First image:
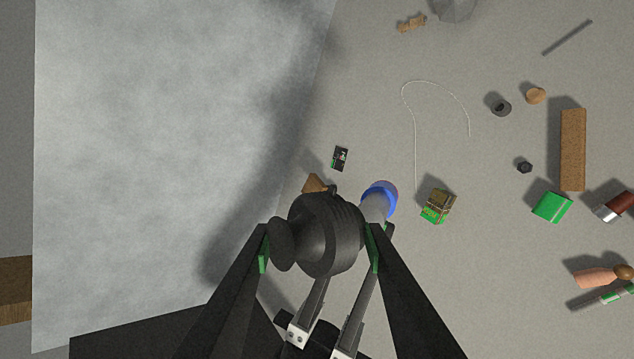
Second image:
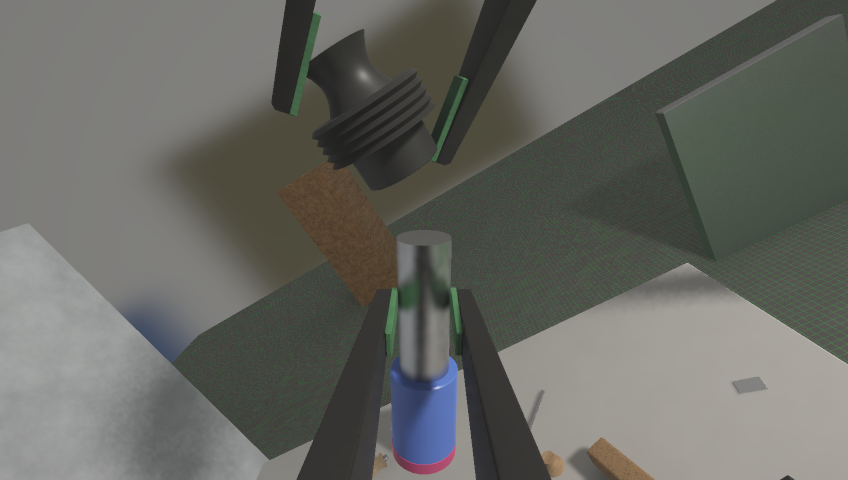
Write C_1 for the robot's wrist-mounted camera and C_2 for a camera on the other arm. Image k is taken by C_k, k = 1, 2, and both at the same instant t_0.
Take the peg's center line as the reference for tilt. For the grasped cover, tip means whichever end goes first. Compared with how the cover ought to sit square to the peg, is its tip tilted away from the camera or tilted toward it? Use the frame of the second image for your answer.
Away from the camera

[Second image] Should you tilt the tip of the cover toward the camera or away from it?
toward

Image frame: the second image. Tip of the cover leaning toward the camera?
No

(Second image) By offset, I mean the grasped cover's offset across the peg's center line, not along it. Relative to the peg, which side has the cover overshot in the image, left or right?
Left

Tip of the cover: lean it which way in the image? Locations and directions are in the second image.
Left
